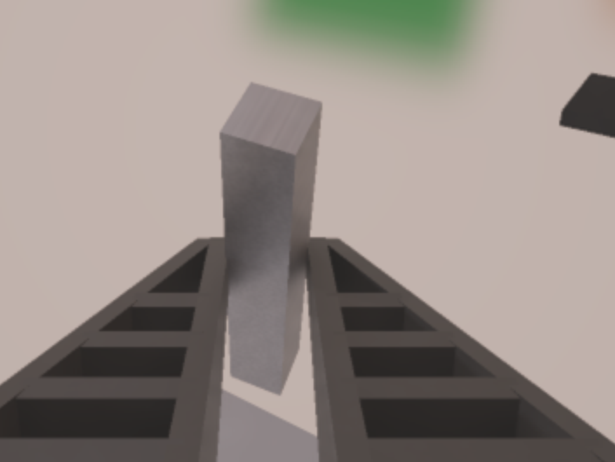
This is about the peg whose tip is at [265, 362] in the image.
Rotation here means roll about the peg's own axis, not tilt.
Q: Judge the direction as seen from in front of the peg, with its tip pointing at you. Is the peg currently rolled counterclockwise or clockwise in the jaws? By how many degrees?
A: counterclockwise, 22°

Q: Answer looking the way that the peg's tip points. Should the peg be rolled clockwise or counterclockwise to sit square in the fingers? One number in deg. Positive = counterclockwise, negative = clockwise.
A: +22

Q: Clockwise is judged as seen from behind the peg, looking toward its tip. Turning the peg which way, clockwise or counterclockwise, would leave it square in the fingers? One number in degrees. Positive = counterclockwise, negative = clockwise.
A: +22

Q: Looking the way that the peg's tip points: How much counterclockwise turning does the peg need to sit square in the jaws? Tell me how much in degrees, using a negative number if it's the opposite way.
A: +22
